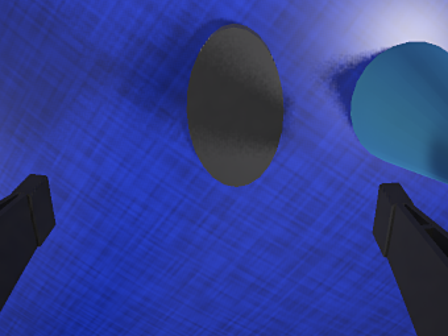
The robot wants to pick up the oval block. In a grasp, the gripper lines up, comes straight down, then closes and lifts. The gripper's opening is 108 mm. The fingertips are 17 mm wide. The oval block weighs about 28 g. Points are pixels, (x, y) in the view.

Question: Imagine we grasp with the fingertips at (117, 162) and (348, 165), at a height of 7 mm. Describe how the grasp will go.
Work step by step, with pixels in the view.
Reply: Way in: clear.
The fingers overlap it by 6 mm from their tips.
Width at the pads: 33 mm
Once gripped, the pads press on it about 25° from head-on.
Weight: about 28 g
Center of mass: (235, 107), 28 mm horizontally from the middle of where it's gripped
The pads can hold that.
Answer: It's held firmly, and lifts cleanly.
